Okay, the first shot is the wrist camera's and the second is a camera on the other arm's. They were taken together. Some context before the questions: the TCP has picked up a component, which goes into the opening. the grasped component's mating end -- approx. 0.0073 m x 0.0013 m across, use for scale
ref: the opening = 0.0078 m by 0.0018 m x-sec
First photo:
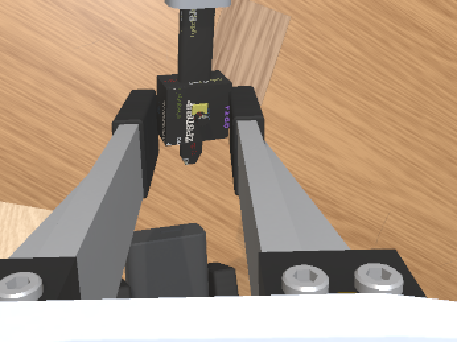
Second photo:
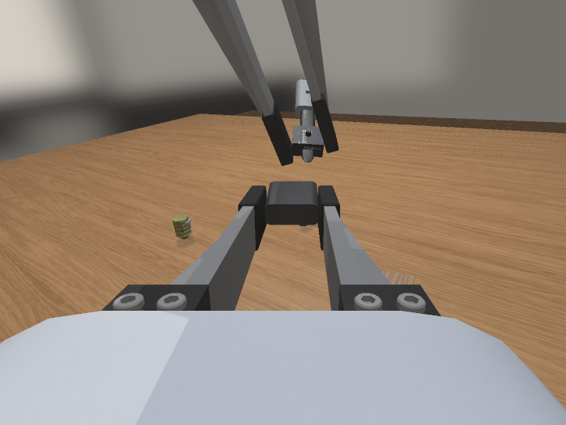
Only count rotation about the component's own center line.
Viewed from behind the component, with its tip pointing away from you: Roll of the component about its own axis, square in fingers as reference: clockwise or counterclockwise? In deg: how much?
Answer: counterclockwise, 21 degrees
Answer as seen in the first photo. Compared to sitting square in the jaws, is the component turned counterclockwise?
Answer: yes
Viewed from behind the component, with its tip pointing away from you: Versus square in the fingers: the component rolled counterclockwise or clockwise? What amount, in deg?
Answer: counterclockwise, 21 degrees
